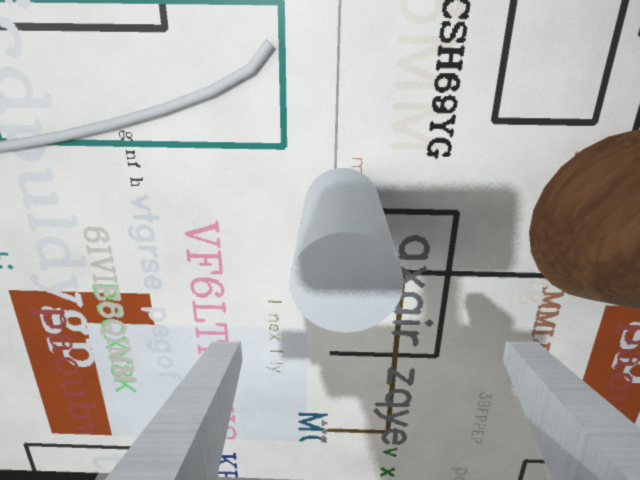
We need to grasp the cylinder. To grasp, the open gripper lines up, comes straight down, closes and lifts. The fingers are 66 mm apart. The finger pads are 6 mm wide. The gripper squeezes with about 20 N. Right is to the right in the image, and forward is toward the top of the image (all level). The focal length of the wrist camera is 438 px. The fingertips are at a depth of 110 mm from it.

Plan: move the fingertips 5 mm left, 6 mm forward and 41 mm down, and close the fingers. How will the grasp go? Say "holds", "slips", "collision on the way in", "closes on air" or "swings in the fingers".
holds

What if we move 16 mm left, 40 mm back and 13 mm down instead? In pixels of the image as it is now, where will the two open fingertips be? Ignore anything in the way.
(208, 426) and (416, 428)

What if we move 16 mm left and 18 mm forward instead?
(168, 288) and (445, 286)

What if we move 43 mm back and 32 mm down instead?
(267, 391) and (451, 392)

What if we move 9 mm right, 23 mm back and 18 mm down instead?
(287, 375) and (501, 376)

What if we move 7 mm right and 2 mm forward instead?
(270, 343) and (536, 343)

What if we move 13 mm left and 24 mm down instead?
(214, 300) and (432, 300)

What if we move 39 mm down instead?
(263, 278) and (462, 277)

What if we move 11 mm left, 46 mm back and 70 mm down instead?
(254, 337) and (404, 337)
